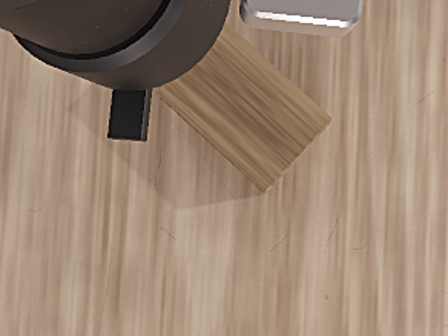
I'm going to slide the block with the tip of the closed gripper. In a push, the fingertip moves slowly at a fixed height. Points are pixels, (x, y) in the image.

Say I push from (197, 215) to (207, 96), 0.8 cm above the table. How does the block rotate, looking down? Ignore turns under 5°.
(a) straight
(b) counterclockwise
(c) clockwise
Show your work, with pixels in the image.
In the image, it goes mostly up.
The center of mass is at (244, 108).
The push's line passes left of the center of mass.
Pushing up, left of the center of mass, turns it clockwise.
Answer: c
